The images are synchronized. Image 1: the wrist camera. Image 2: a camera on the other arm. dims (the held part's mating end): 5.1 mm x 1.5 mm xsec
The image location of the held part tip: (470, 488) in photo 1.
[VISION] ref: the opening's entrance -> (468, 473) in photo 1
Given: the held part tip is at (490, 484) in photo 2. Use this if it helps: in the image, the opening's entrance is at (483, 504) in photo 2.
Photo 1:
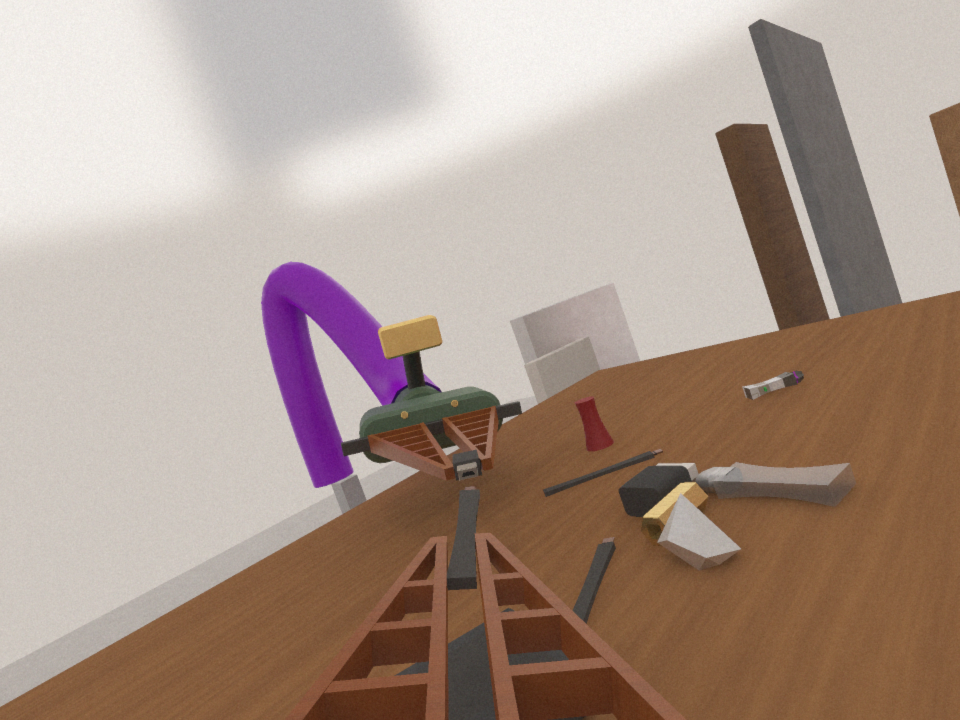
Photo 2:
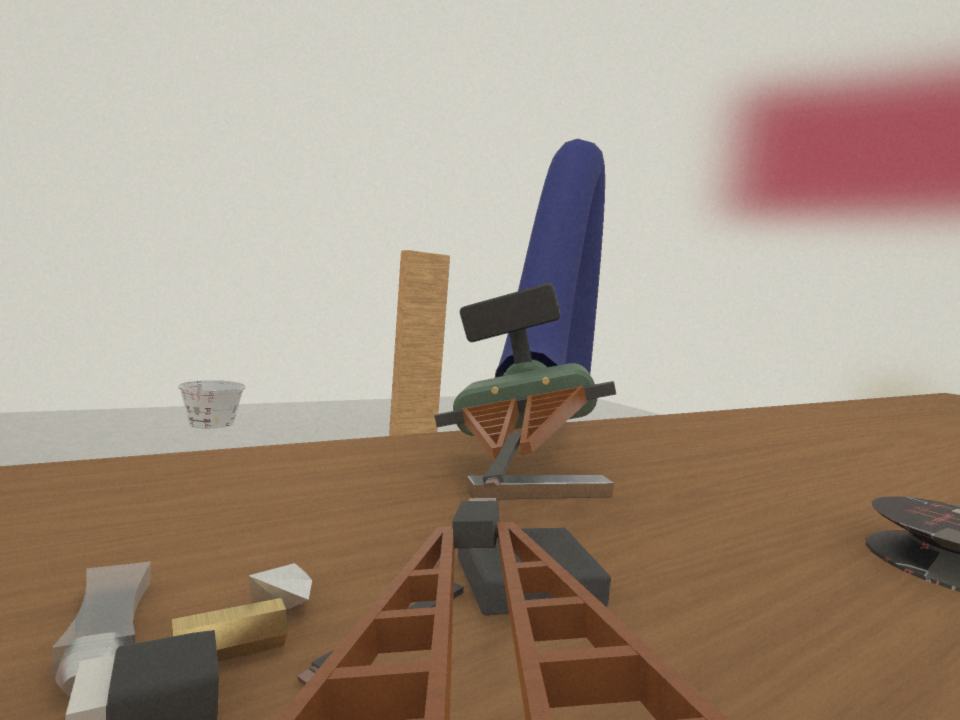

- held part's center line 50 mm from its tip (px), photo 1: (465, 540)
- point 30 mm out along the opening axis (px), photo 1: (471, 495)
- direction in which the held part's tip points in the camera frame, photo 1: [0.01, -0.06, 1.00]
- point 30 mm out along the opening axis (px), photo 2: (492, 477)
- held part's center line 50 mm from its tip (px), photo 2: (508, 449)
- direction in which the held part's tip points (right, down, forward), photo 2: [-0.18, 0.09, -0.98]
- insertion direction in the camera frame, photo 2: [-0.12, 0.08, -0.99]
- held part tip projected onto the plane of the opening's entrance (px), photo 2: (483, 505)
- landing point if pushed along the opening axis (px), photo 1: (468, 474)

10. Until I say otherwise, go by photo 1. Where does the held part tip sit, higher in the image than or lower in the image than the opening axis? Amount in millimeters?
lower, 0.1 mm

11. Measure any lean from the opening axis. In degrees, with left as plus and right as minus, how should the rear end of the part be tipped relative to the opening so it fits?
-4°

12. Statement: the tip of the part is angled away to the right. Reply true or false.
true

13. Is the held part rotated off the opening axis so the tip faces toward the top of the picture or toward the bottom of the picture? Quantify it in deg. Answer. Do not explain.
0°
